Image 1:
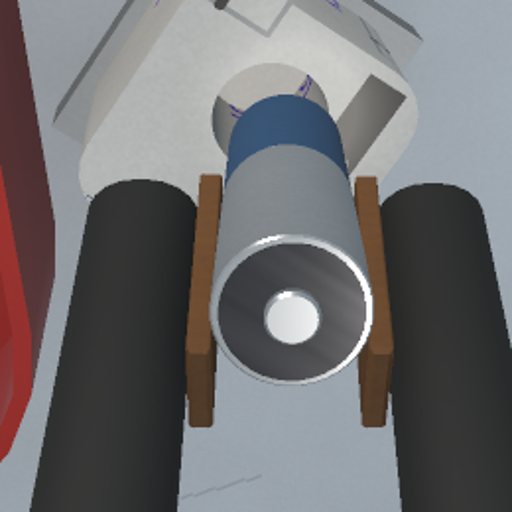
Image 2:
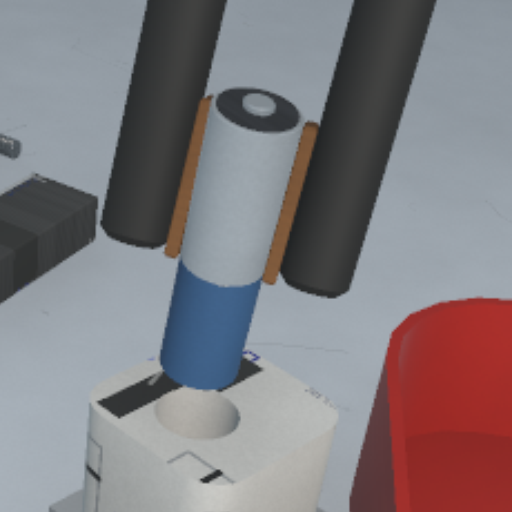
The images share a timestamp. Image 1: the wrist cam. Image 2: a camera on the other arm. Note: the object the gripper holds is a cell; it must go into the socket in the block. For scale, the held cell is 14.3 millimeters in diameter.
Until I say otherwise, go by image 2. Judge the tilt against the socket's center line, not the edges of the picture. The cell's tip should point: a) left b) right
b

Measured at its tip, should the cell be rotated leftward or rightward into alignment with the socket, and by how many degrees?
Rightward, 4°

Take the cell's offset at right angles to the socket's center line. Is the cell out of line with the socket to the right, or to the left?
left

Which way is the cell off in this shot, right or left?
It's off to the left.

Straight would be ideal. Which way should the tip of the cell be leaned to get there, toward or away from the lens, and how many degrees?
Toward the lens, 5°

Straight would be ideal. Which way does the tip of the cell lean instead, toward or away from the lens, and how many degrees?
Away from the lens, 5°

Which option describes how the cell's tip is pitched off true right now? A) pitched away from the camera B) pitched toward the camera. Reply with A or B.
A
